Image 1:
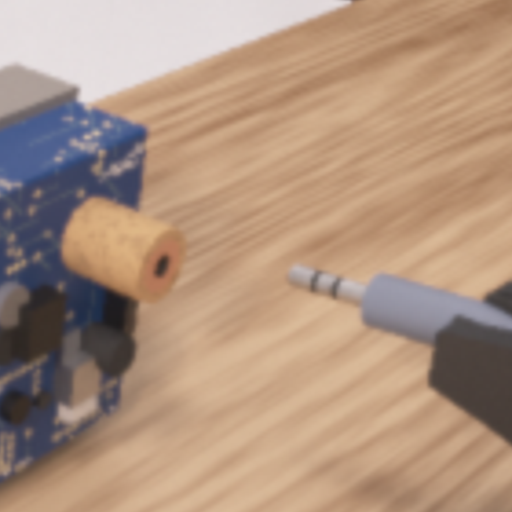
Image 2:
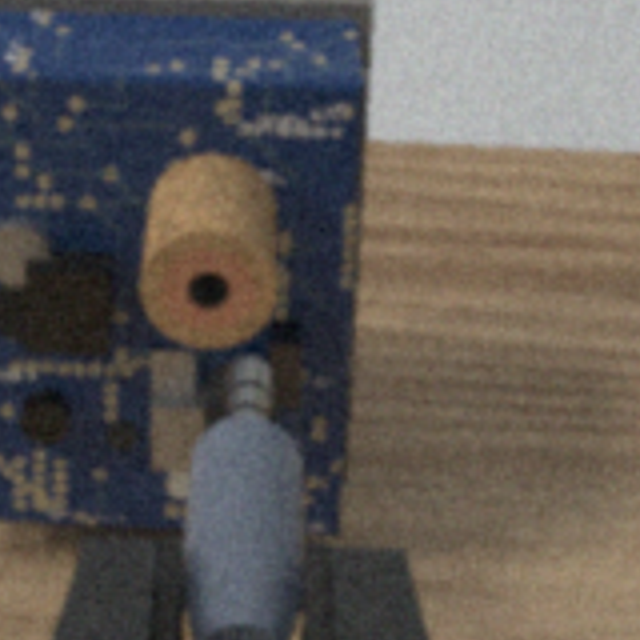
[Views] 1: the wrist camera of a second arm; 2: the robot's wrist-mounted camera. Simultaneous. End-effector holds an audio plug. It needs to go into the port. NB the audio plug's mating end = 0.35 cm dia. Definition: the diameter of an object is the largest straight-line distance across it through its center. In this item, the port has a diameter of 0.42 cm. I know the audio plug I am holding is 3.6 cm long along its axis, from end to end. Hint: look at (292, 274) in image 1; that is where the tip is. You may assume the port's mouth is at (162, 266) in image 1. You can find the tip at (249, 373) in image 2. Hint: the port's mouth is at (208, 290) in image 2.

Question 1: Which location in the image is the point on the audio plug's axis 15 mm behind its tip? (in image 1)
(381, 301)
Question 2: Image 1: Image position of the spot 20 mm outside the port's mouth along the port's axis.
(269, 312)
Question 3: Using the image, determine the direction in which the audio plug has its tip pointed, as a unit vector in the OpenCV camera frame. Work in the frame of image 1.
[-0.74, -0.25, 0.63]
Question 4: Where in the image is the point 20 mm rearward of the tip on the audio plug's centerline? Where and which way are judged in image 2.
(245, 512)
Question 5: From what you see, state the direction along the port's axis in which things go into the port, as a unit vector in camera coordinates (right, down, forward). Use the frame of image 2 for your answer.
[0.05, -0.36, 0.93]
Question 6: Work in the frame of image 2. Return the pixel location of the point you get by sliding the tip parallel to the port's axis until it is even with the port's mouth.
(251, 243)
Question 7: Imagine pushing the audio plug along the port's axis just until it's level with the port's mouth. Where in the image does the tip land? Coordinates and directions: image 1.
(180, 229)
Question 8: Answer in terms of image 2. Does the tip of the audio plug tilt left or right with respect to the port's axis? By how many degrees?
1 degree right
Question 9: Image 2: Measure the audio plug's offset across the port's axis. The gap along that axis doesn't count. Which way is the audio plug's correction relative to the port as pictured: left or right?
Left
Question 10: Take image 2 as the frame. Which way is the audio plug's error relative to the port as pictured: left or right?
Right
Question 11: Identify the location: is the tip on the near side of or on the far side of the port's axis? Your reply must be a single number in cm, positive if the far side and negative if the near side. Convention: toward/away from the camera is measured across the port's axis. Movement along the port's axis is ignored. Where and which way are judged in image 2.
-0.5
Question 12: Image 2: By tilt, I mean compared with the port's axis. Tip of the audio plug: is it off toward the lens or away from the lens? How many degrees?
Away from the lens, 6°
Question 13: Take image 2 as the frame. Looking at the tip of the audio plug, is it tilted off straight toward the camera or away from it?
Away
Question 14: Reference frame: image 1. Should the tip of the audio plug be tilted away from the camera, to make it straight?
No
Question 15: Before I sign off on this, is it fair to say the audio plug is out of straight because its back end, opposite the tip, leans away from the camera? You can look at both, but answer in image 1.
No
